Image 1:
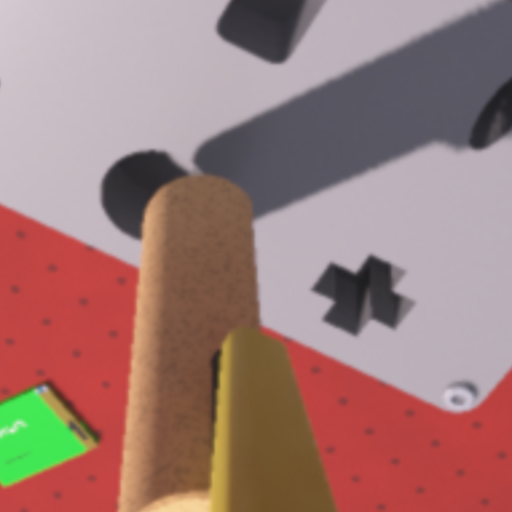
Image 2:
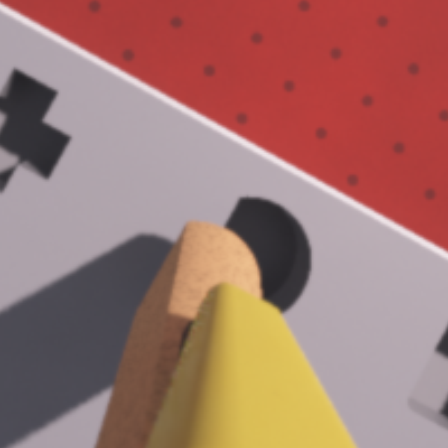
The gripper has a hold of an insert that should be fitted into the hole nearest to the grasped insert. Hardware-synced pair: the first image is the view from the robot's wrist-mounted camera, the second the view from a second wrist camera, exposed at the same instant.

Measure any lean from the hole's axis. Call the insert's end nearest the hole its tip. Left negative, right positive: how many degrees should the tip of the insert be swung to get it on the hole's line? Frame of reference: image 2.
-5.6°
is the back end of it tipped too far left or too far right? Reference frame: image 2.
left
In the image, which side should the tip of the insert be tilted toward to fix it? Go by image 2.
Left
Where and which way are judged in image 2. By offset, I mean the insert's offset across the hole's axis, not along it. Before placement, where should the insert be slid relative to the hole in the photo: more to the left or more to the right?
It should be slid more to the right.
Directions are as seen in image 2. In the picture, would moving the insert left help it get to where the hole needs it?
No
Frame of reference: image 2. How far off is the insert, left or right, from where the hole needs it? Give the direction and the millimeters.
10 mm left
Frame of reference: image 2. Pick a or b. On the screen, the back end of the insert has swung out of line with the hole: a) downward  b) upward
a
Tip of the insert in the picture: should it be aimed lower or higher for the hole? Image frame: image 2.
lower
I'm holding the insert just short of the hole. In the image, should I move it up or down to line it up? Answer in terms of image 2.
up
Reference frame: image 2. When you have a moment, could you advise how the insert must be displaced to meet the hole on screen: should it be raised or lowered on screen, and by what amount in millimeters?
Raised, 2 mm
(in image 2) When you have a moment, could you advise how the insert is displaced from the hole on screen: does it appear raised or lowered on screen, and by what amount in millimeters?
Lowered, 2 mm
